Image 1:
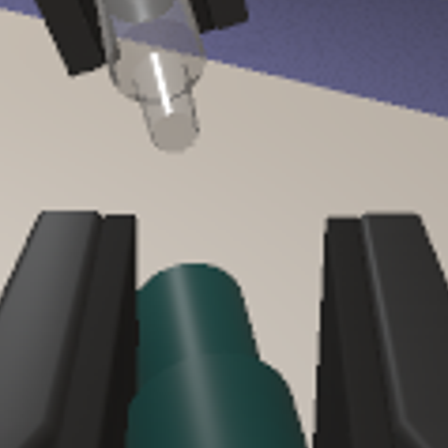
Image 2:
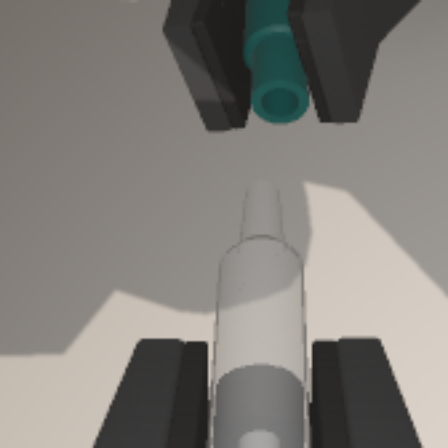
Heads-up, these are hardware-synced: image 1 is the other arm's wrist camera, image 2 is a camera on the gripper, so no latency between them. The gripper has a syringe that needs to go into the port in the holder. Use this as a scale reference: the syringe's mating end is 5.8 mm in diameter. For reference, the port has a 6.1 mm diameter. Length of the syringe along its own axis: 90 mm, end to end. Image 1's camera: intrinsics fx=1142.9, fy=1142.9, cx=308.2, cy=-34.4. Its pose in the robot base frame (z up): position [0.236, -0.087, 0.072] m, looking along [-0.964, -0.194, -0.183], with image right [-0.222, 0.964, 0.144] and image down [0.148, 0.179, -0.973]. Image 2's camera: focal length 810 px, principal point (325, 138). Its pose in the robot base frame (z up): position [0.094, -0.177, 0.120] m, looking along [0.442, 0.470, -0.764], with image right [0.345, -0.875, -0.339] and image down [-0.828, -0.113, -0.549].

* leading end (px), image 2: (262, 193)
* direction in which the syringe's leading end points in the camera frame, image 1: [0.24, 0.43, -0.87]

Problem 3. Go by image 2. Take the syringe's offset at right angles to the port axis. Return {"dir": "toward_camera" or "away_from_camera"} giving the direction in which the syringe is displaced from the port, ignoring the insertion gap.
{"dir": "toward_camera"}
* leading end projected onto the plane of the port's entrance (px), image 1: (208, 272)
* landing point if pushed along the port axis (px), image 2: (264, 88)
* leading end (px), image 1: (175, 133)

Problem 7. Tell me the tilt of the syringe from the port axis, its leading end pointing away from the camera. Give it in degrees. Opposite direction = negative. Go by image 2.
5

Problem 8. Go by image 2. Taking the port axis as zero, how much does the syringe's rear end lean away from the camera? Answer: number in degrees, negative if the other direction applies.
-5
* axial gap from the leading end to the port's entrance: 22 mm
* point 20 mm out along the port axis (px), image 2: (280, 195)
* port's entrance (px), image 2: (280, 102)
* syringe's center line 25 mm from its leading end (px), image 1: (144, 13)

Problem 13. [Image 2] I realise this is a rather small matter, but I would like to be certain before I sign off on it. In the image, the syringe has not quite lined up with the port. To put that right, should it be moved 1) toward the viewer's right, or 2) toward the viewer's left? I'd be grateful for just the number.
1

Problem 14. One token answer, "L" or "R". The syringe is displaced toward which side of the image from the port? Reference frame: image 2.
L
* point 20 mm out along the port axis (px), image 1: (160, 179)
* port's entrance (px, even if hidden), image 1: (187, 311)

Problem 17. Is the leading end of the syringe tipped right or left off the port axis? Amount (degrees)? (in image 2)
0°
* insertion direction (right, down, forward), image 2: [-0.05, -0.69, 0.72]

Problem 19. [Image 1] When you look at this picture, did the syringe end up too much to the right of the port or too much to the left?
right

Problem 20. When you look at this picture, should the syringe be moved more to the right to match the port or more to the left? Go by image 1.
left
